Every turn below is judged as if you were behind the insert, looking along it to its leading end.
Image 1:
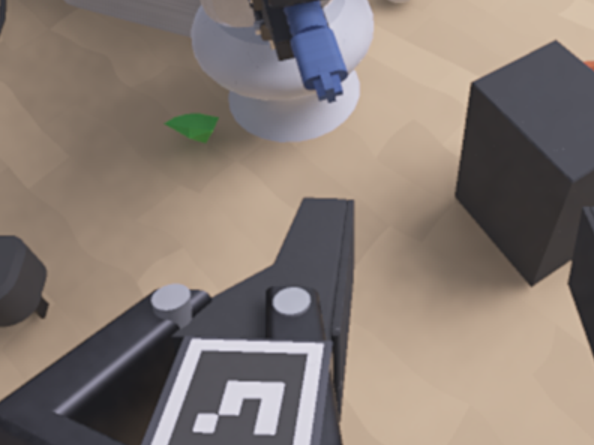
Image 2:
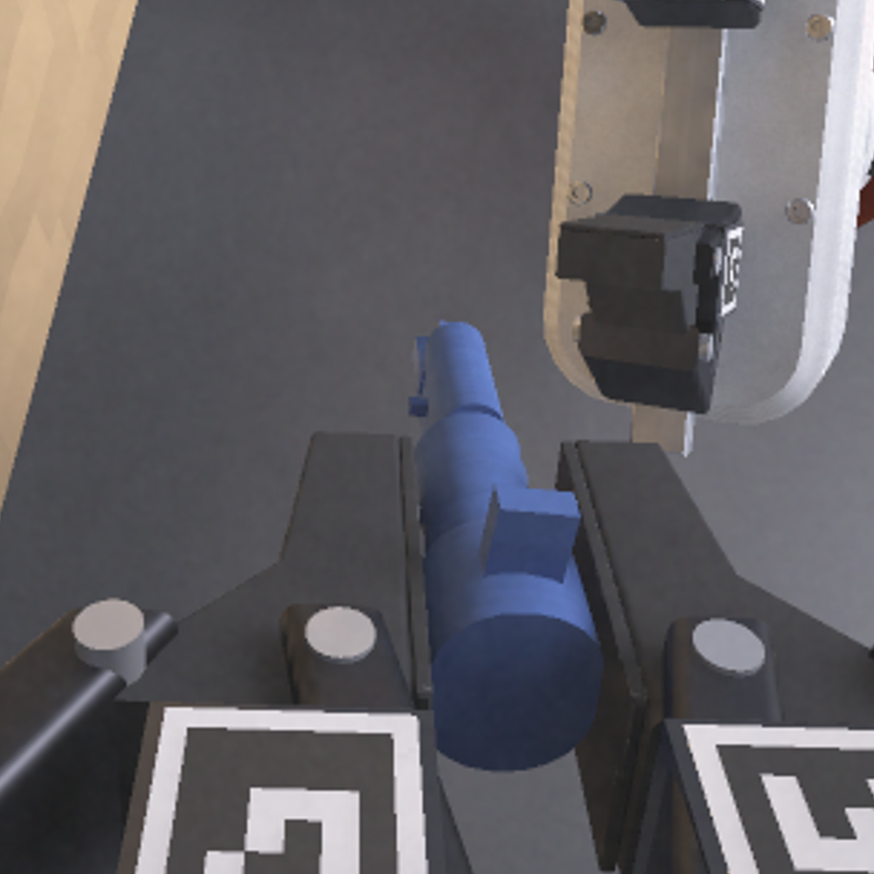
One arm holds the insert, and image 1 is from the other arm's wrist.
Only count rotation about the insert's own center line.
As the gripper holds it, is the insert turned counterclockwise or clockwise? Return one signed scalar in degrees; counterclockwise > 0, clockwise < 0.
-5.7

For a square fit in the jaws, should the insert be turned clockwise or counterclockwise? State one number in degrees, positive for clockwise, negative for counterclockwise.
-5.7
